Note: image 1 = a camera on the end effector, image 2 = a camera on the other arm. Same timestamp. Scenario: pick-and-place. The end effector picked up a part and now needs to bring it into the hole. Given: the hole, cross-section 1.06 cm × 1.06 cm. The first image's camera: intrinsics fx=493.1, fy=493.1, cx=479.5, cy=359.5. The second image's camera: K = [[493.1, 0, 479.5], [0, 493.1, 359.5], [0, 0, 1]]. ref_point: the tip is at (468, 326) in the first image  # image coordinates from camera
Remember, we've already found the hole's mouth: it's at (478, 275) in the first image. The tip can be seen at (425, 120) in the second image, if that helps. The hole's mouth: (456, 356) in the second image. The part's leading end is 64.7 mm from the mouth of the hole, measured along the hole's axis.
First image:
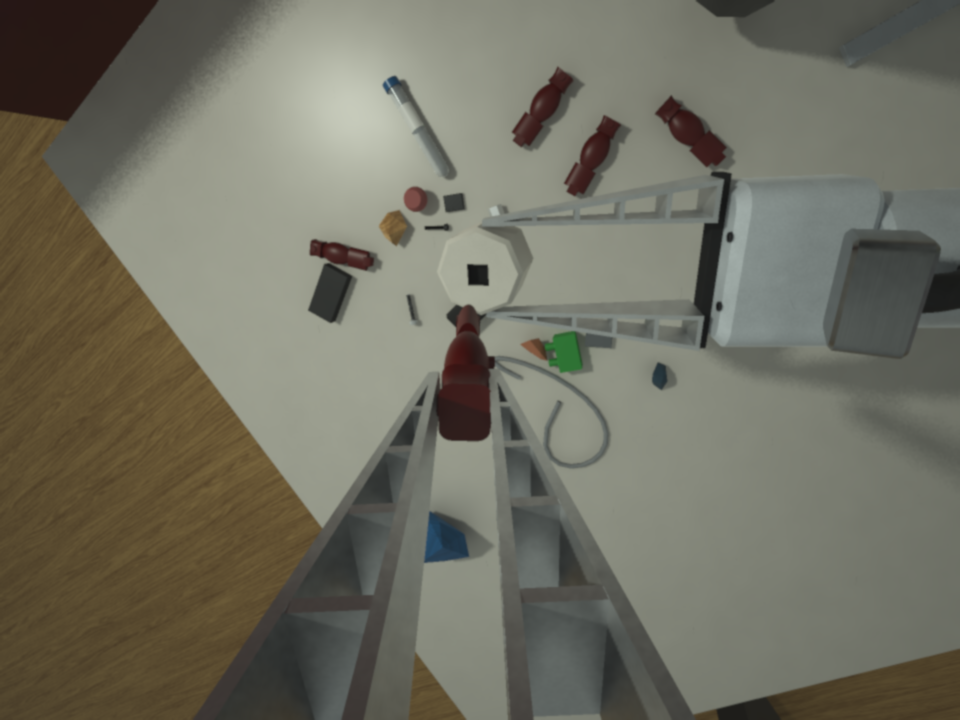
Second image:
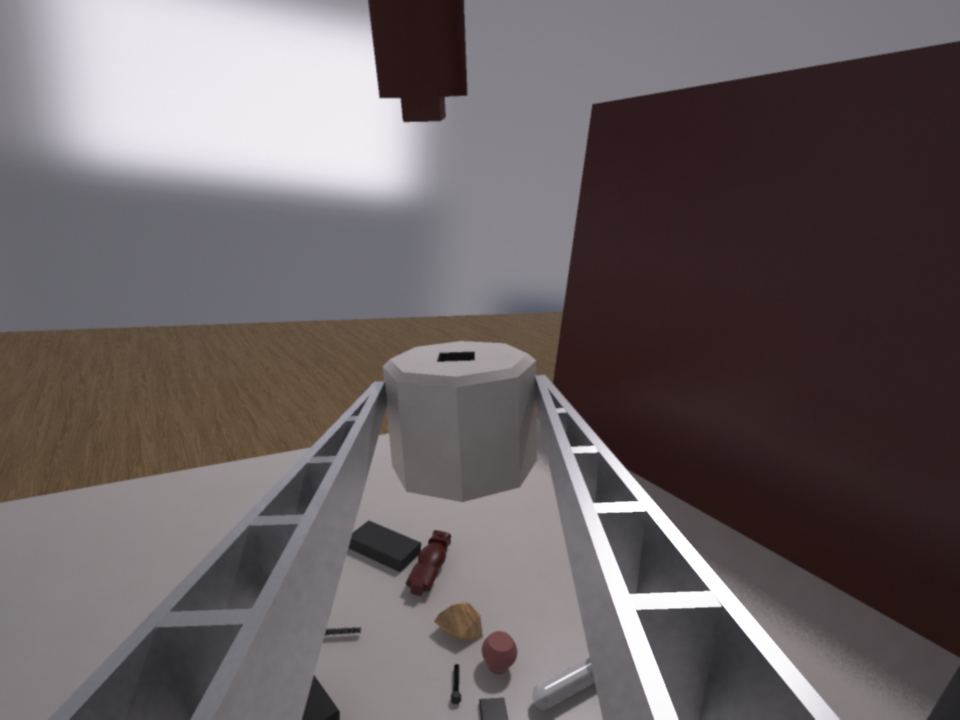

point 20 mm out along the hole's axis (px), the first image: (467, 285)
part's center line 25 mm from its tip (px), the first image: (467, 349)
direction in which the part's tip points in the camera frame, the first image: [-0.01, -0.40, 0.91]
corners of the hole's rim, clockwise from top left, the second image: (440, 352), (473, 351), (473, 360), (438, 361)
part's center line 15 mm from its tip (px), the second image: (419, 49)
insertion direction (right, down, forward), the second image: [0.04, 0.97, 0.26]
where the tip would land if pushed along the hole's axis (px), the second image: (440, 368)
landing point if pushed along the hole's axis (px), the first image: (501, 283)
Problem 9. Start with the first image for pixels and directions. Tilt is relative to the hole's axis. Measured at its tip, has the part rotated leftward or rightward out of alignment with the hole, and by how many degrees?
Leftward, 15°
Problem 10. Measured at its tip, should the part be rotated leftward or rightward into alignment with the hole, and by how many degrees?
Rightward, 15°
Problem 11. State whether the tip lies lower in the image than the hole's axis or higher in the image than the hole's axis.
lower
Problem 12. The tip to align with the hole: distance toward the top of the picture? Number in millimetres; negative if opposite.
4
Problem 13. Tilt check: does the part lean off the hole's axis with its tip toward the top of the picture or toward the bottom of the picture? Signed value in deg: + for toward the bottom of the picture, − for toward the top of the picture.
1
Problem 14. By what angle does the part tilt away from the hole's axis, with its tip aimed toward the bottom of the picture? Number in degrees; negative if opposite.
1
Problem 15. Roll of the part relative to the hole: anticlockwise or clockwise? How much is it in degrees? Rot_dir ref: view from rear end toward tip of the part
5° clockwise
